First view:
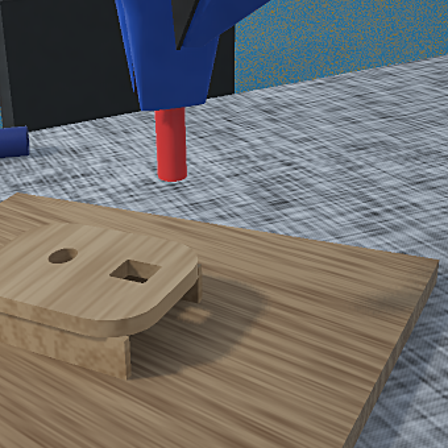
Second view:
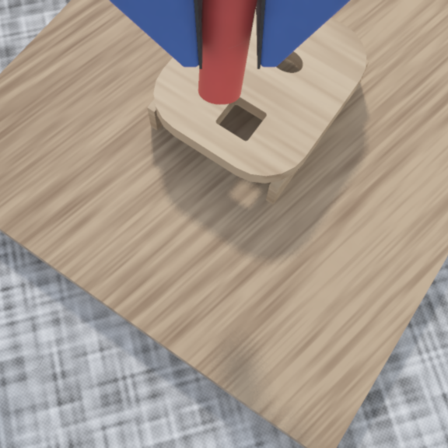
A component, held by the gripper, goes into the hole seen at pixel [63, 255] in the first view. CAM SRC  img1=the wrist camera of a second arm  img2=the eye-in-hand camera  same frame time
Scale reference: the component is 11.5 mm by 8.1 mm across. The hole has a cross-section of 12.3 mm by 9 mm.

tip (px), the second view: (219, 91)
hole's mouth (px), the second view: (286, 60)

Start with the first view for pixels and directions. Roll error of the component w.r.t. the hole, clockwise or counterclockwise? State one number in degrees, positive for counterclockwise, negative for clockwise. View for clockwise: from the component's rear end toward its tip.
34

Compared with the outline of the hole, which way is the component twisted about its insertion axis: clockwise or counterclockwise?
It's twisted counterclockwise.
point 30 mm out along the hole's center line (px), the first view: (55, 172)

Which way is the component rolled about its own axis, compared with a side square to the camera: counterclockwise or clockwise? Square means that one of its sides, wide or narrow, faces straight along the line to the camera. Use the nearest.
counterclockwise
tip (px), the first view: (172, 175)

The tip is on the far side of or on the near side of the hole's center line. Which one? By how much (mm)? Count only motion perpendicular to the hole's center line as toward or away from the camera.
near side, 21 mm

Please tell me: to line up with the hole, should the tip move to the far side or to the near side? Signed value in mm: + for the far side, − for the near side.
21

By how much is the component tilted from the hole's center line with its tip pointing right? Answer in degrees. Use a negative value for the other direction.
0

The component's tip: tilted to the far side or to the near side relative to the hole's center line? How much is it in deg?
near side, 3 deg

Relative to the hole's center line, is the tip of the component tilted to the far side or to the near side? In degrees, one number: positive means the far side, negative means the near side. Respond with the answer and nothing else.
-3
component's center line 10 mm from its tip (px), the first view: (171, 141)

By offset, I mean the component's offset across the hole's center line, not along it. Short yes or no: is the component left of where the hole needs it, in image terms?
No

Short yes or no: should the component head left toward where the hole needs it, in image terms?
Yes
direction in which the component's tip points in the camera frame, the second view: [-0.08, 0.34, 0.94]
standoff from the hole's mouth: 34 mm
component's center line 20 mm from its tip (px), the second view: (224, 45)
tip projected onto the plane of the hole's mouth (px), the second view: (218, 148)
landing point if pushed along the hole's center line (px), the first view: (175, 279)

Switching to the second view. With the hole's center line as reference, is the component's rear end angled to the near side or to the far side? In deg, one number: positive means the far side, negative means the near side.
1

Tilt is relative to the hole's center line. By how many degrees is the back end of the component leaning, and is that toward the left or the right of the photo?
3°, toward the right.

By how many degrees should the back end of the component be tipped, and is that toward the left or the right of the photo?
3°, toward the left.

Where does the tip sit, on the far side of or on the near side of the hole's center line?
near side

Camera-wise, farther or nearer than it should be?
Nearer
